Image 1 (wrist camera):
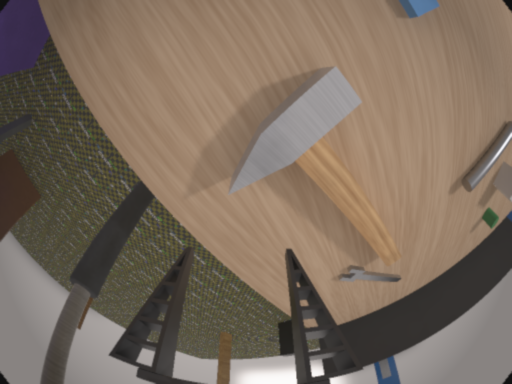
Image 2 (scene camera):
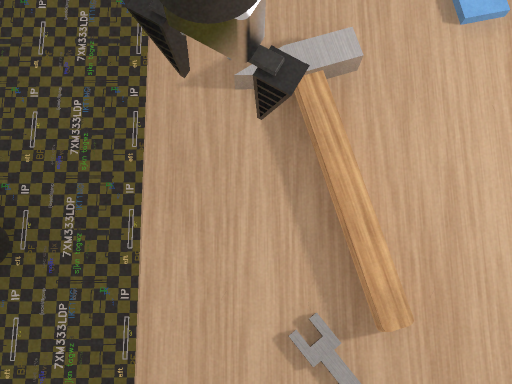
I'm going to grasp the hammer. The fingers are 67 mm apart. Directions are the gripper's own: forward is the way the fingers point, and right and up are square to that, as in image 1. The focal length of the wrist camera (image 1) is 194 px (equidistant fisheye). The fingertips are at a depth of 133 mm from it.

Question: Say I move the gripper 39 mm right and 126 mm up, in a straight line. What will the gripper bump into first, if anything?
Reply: Nothing

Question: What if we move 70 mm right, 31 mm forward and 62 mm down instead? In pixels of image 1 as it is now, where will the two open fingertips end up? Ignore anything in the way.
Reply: (277, 266) and (336, 262)

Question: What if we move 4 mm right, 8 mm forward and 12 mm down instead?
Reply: (203, 252) and (287, 253)

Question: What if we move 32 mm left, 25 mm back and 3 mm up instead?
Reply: (142, 269) and (239, 279)
